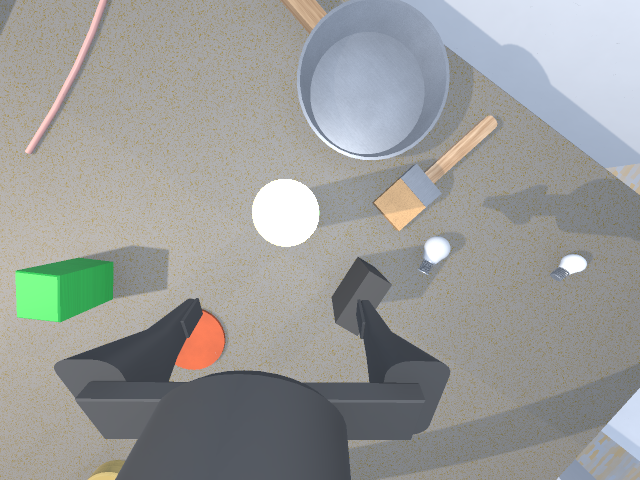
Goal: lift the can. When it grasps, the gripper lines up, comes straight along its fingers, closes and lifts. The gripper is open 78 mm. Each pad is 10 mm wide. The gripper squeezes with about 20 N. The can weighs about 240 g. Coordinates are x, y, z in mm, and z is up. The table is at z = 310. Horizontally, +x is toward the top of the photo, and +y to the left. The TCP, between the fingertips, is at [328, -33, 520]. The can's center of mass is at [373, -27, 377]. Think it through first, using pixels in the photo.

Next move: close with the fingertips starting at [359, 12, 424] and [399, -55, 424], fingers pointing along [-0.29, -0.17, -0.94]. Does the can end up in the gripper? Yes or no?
Open fingertips: [244, 228] and [321, 182]
Their height above the table: 114 mm
Way in: clear.
The fingers overlap it by 23 mm from their tips.
Width at the pads: 51 mm
Once gripped, the pads press on it about 10° from head-on.
Weight: about 240 g
Center of mass: [294, 212]
The pads can hold that.
Answer: Yes
